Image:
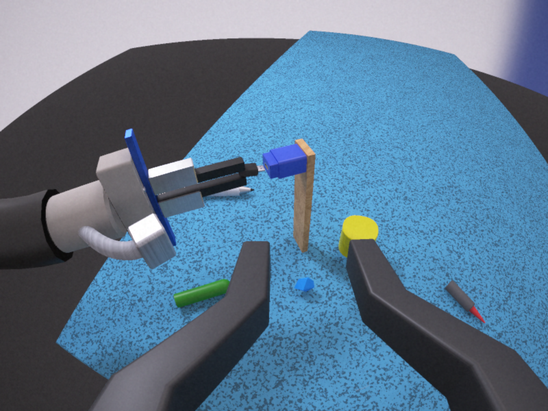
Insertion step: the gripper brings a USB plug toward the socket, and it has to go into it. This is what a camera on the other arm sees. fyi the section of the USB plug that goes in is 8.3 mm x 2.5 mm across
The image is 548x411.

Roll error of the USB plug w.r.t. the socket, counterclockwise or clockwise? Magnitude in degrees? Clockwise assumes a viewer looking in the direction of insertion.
Unclear from this view: probably between 36° clockwise and 17° counterclockwise. I'd look again from closer, or from another side.
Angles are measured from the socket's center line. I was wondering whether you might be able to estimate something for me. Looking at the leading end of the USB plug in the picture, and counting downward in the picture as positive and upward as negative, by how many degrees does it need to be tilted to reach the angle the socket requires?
-8°
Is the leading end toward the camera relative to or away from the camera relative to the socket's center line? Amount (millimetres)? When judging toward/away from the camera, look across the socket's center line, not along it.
Hard to tell from this view: probably between 3.0 mm toward and 15.0 mm away. A closer look or another angle would help.
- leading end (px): (264,168)
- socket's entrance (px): (266,166)
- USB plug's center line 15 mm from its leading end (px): (248,170)
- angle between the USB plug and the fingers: 8°
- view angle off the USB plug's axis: 76°
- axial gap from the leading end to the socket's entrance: 2.8 mm
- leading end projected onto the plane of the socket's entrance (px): (266,167)
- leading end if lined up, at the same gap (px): (263,166)
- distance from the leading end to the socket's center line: 1.3 mm
